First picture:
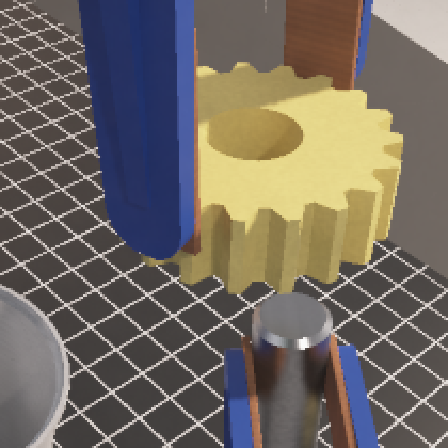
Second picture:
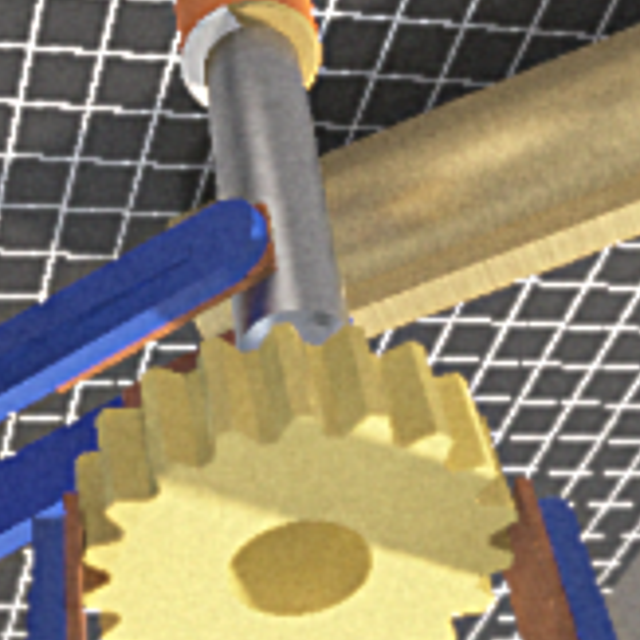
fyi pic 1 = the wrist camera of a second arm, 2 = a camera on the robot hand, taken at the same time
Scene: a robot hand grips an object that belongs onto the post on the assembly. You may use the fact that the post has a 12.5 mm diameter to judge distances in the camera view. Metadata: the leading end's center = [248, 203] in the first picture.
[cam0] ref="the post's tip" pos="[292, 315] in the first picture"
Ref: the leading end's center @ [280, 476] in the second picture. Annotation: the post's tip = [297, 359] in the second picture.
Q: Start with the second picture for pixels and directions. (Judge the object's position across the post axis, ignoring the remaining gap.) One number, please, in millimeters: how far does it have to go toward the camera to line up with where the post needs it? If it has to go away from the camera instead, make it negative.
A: -7 mm
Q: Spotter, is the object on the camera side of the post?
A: Yes
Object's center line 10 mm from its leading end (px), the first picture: [252, 142]
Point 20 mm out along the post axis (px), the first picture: [301, 215]
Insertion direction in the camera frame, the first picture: [0.05, 0.73, 0.69]
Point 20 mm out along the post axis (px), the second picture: [319, 499]
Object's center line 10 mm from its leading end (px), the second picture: [297, 557]
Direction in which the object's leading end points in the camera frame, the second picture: [-0.06, -0.68, 0.73]
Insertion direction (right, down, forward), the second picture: [-0.01, -0.69, 0.73]
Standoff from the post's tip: 22 mm
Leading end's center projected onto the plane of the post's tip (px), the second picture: [258, 317]
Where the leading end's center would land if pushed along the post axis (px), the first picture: [244, 316]
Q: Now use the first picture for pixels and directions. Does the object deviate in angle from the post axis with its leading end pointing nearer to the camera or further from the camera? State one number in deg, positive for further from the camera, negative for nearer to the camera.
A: -2.8
